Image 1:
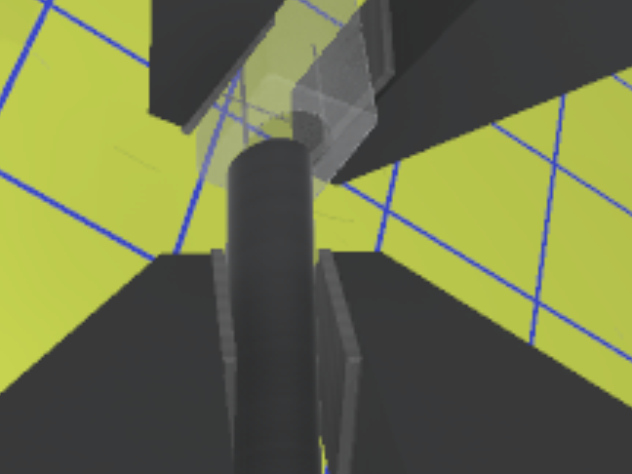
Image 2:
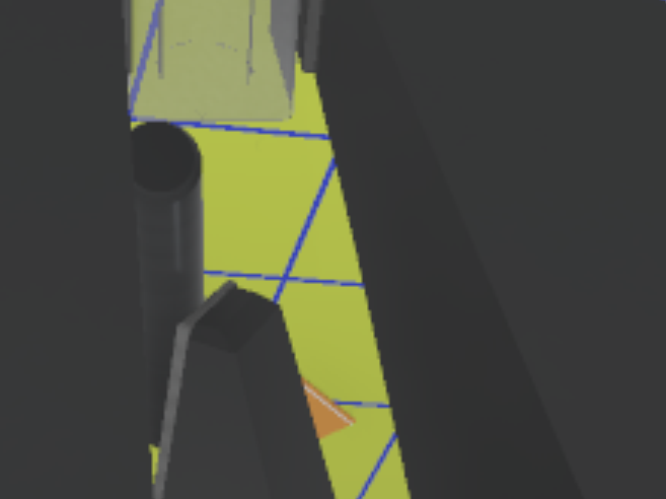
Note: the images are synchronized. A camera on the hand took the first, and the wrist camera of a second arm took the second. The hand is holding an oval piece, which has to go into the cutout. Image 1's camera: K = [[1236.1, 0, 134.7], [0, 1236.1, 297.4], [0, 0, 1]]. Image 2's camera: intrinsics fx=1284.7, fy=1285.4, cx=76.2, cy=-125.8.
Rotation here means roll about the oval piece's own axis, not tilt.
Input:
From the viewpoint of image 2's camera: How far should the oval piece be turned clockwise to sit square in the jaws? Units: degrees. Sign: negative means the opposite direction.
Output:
28
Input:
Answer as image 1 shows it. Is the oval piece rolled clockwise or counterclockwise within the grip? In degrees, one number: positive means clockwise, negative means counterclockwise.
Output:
28
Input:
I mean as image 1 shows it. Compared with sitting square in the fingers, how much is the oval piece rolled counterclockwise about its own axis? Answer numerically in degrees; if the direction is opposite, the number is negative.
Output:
-28
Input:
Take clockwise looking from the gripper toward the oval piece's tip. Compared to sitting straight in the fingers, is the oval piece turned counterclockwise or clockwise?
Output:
clockwise
